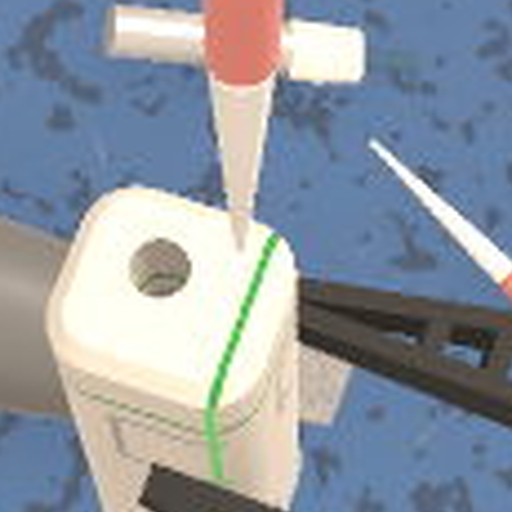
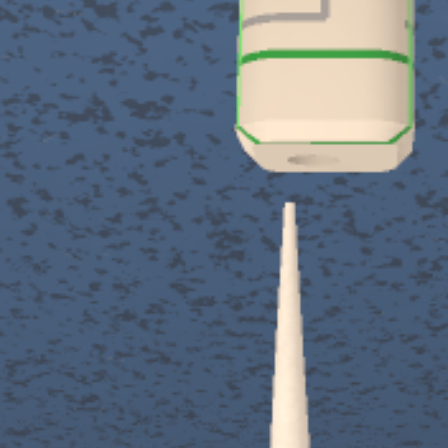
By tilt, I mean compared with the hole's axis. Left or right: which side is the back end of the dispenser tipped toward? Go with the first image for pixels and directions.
Right
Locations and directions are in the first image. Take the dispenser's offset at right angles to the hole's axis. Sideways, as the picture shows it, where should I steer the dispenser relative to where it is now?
Further left
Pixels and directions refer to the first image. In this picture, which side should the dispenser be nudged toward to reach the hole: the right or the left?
It should be nudged toward the left.
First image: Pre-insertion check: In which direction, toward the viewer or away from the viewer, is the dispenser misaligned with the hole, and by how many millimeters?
Toward the viewer, 1.7 mm
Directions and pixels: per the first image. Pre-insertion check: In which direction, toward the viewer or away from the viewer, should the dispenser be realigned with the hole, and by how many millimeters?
Away from the viewer, 1.7 mm
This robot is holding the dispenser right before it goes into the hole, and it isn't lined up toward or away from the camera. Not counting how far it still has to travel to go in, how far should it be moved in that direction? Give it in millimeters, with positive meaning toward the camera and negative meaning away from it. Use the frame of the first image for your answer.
-1.7 mm
